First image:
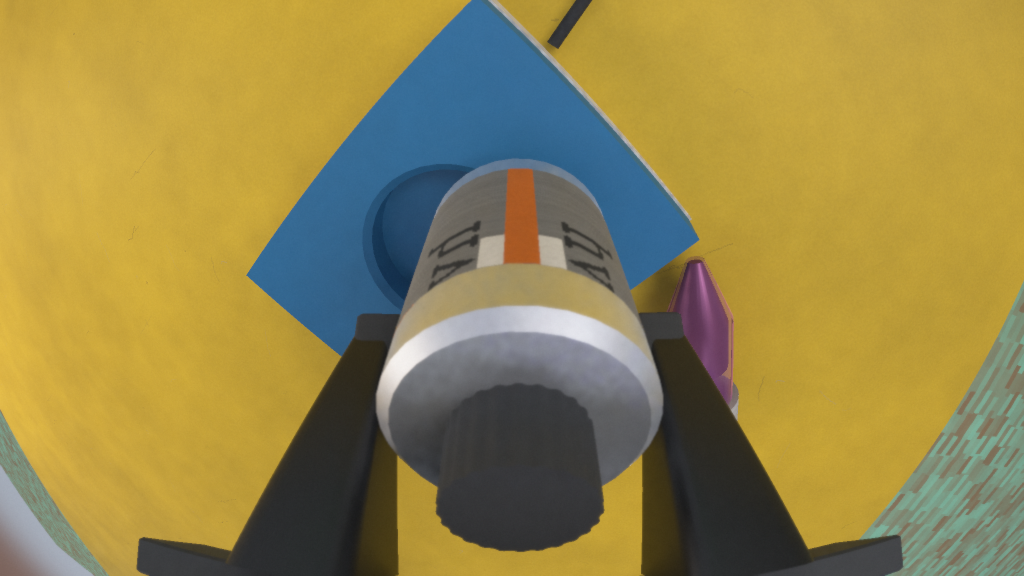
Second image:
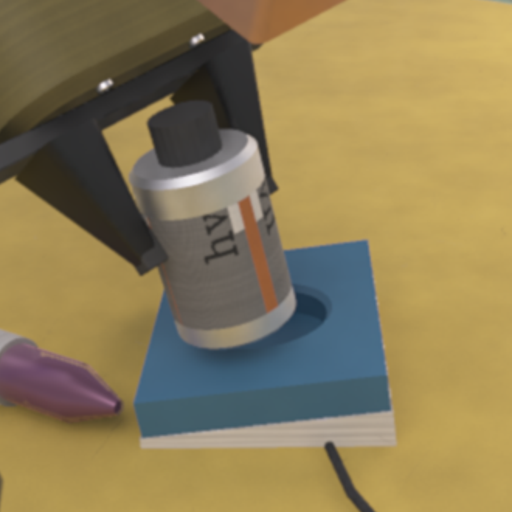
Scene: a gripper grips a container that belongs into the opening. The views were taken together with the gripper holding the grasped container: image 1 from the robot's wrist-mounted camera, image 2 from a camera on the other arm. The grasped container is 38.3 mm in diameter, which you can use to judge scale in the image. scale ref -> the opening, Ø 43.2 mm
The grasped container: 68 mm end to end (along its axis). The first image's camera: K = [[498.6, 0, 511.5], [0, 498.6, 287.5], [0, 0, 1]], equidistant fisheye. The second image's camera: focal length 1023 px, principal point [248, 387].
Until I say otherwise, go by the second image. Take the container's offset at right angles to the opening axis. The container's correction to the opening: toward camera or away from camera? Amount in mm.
Away from camera, 18.5 mm.
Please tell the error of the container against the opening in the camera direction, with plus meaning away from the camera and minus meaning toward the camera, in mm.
-18.5 mm
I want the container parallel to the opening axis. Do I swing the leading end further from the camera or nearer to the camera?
Nearer
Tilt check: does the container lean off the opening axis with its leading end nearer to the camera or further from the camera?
Further
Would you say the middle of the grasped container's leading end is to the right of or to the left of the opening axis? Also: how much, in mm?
Left, 8.1 mm
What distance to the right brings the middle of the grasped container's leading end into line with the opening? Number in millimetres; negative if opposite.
8.1
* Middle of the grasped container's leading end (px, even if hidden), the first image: [518, 238]
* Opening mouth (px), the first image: [450, 254]
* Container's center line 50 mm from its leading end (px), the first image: [519, 402]
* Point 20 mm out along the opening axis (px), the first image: [431, 296]
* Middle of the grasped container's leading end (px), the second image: [237, 319]
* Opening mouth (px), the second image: [262, 314]
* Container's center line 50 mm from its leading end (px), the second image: [196, 173]
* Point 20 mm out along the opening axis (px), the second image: [253, 260]
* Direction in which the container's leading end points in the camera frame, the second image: [0.24, 0.81, 0.54]
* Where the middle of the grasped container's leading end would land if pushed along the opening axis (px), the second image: [242, 344]
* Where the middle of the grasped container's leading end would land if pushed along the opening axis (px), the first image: [522, 222]
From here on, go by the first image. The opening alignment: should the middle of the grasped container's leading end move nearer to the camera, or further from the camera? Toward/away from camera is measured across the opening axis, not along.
Further
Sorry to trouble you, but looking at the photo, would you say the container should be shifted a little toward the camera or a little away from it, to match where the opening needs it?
away
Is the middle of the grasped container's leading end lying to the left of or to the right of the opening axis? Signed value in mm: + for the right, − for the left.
14.0
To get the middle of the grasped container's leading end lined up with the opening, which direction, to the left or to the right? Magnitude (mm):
Left, 14.0 mm
